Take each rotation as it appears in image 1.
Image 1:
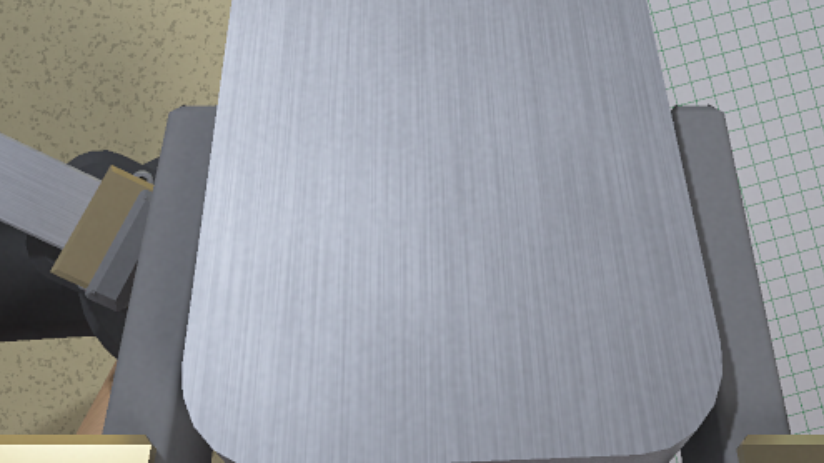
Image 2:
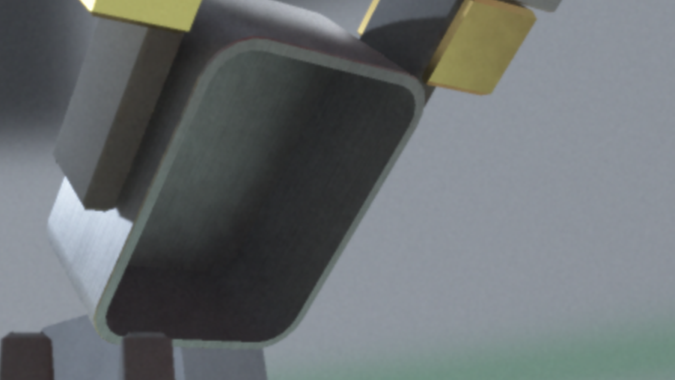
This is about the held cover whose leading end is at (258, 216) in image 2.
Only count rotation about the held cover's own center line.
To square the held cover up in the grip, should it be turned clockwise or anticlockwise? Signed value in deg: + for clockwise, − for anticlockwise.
2
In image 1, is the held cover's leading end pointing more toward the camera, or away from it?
away
